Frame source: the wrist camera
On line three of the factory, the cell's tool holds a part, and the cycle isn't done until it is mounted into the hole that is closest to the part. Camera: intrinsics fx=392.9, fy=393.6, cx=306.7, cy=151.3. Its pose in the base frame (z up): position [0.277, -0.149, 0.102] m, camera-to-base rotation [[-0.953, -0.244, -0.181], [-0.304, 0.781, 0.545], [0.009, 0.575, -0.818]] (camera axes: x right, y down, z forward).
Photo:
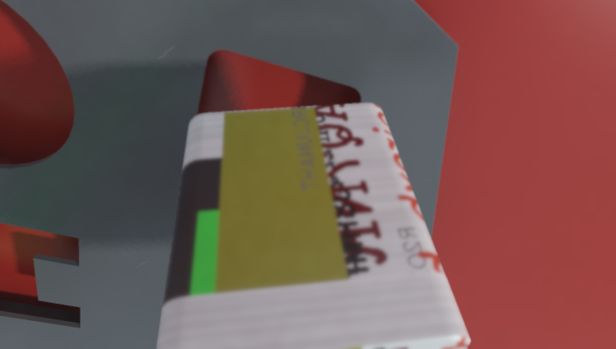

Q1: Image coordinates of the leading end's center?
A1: [290, 194]
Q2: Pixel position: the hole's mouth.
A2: [263, 157]
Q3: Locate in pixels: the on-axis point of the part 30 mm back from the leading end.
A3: [303, 319]
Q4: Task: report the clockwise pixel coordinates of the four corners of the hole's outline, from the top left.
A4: [209, 44], [367, 91], [302, 236], [179, 210]
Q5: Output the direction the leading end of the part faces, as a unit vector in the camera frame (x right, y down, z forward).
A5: [-0.11, -0.71, 0.70]
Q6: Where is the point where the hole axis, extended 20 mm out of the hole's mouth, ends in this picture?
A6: [256, 206]
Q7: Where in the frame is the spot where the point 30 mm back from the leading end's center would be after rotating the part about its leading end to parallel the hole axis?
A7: [285, 306]
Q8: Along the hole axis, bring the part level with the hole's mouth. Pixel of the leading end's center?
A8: [291, 152]
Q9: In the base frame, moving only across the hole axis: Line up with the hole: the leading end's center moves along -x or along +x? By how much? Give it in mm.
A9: +x, 7.1 mm
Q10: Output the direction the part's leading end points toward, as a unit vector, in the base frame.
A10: [0.15, -0.14, -0.98]
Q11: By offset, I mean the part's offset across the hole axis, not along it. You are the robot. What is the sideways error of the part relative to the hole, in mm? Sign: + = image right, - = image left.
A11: +7.7 mm
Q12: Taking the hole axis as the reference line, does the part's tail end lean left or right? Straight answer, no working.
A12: right
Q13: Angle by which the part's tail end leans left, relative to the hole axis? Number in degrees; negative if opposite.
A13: -7
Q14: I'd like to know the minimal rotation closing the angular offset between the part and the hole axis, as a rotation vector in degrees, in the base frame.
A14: [8, 9, 0]
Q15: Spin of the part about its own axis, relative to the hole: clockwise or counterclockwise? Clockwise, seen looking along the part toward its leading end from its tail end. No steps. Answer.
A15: counterclockwise
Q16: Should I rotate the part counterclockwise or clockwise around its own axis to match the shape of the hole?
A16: clockwise
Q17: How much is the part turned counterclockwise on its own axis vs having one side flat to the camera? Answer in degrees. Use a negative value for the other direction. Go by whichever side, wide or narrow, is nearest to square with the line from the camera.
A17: -3
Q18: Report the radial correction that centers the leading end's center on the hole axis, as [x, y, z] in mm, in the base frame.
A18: [7.1, 4.0, 0.0]
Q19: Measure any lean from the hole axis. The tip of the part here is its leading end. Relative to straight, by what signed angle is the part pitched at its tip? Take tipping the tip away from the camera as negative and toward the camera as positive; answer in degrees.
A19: +10°
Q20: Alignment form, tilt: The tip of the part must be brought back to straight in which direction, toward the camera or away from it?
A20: The tip must be brought back 10° away from the camera.
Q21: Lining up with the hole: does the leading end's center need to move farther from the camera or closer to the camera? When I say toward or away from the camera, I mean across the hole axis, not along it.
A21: farther
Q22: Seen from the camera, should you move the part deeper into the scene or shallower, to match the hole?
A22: Deeper
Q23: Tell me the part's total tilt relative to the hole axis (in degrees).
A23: 12°
